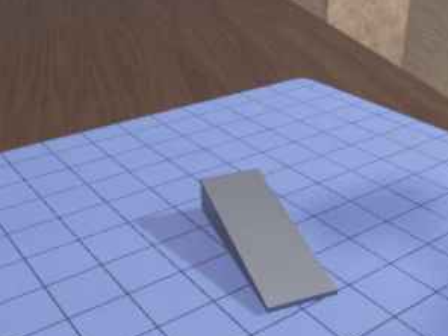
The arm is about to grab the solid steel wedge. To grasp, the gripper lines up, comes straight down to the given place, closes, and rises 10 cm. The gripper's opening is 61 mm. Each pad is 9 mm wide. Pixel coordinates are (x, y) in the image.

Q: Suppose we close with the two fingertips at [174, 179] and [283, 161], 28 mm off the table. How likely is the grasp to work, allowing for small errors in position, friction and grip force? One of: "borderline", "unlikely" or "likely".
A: unlikely
